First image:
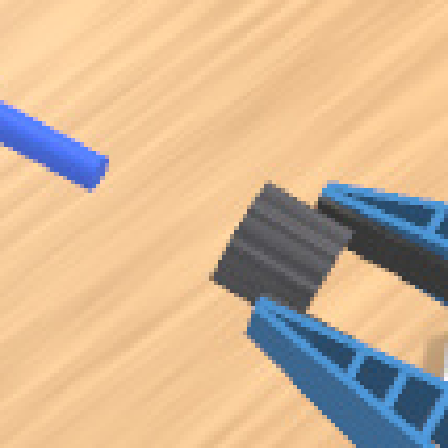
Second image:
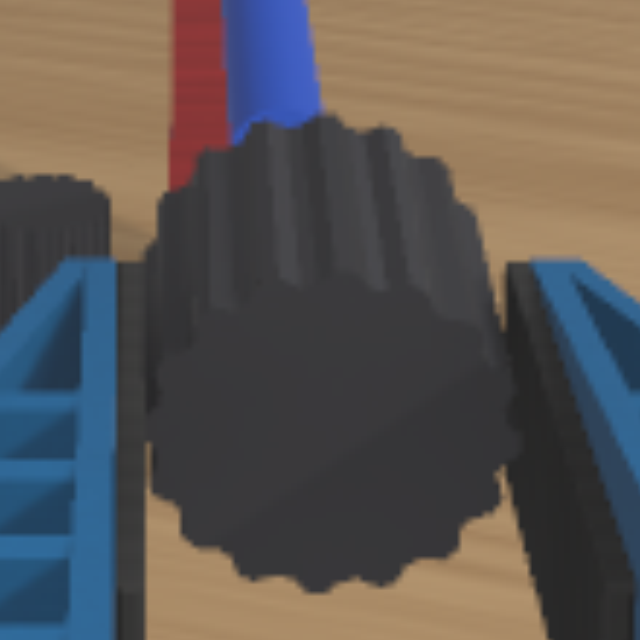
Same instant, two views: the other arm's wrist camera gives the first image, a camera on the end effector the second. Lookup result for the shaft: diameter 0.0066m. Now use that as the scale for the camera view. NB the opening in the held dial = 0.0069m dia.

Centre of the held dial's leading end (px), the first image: (239, 231)
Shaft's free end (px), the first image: (98, 174)
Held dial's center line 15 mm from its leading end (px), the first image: (315, 276)
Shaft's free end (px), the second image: (279, 154)
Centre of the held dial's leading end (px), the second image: (313, 264)
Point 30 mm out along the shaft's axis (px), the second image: (301, 368)
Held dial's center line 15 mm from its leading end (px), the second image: (328, 417)
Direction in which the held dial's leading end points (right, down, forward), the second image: [0.01, -0.36, 0.93]
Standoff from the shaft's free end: 27.3 mm
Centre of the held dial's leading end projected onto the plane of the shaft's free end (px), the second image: (291, 84)
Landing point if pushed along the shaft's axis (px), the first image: (100, 157)

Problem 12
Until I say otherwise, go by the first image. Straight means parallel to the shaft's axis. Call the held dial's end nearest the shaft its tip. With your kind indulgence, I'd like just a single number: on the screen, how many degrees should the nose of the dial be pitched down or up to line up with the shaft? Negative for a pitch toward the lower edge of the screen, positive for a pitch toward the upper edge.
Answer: -2°

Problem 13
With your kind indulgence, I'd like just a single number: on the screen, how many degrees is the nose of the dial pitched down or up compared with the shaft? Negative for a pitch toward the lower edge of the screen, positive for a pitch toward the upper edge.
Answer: +2°

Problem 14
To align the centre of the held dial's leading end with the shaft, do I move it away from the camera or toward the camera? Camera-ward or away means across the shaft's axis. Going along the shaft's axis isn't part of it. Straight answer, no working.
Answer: Away

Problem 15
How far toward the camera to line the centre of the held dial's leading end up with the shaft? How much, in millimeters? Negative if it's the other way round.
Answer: -4.2

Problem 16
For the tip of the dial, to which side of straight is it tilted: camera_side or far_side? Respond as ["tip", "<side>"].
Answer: ["tip", "camera_side"]
